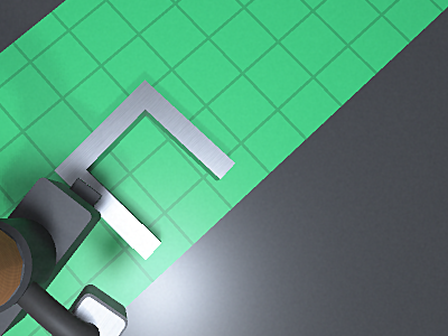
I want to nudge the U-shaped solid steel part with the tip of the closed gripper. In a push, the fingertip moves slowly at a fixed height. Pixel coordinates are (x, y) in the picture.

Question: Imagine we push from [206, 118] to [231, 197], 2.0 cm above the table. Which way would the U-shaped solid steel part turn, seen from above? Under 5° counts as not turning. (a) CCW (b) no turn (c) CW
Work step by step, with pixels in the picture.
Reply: In the picture, it goes mostly down.
The center of mass is at [136, 159].
The push's line passes right of the center of mass.
Pushing down, right of the center of mass, turns it clockwise.
Answer: c
